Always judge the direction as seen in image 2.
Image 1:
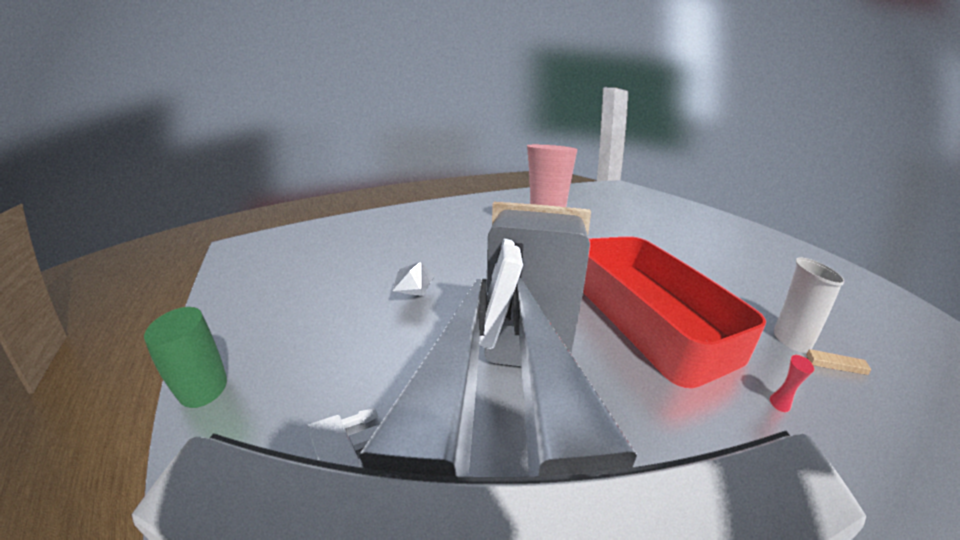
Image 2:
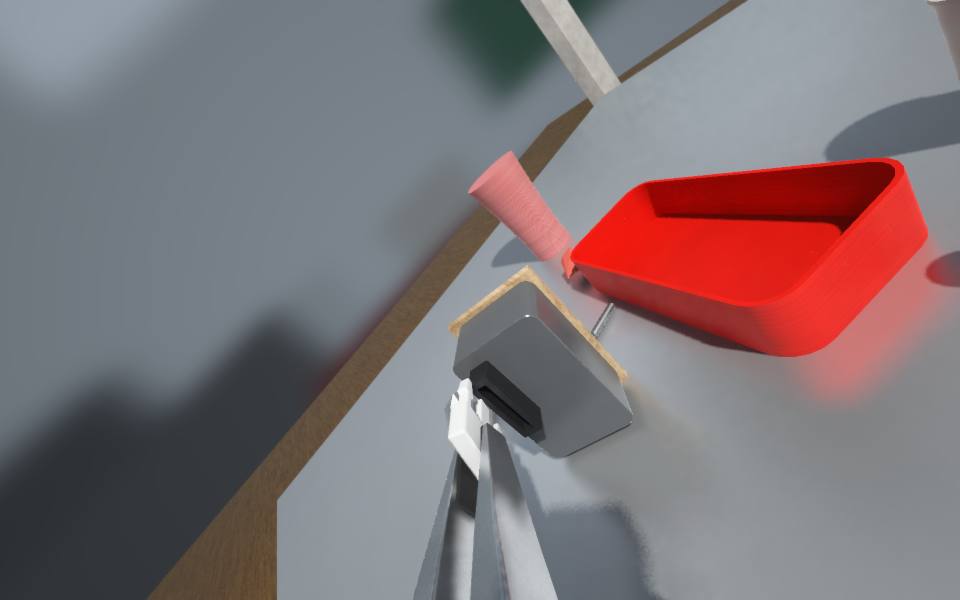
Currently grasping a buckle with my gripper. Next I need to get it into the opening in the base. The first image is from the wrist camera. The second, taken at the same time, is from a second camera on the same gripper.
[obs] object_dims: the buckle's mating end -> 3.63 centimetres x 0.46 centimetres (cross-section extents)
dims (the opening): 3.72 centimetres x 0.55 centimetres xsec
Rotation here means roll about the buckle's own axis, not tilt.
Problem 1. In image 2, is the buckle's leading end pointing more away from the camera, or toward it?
away
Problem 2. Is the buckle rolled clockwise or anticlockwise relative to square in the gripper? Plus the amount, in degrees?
clockwise, 17°
